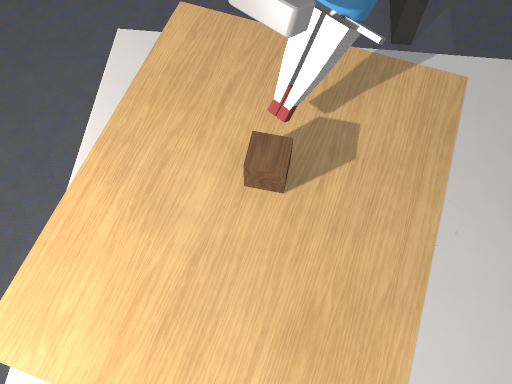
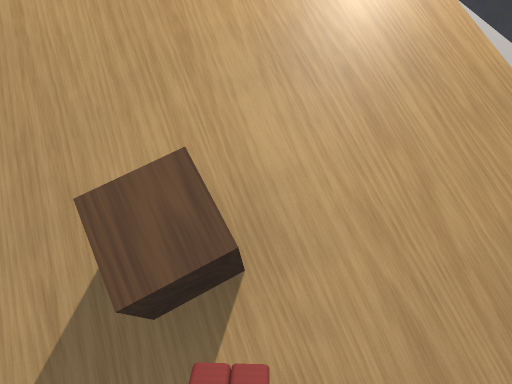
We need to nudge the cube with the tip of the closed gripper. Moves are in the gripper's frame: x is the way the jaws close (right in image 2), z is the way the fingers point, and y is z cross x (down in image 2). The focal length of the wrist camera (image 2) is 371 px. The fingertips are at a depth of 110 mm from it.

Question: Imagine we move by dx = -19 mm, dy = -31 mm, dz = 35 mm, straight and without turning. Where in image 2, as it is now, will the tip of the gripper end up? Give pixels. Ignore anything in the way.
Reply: (187, 231)

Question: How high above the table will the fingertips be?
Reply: 20 mm

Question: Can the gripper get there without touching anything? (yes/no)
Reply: no
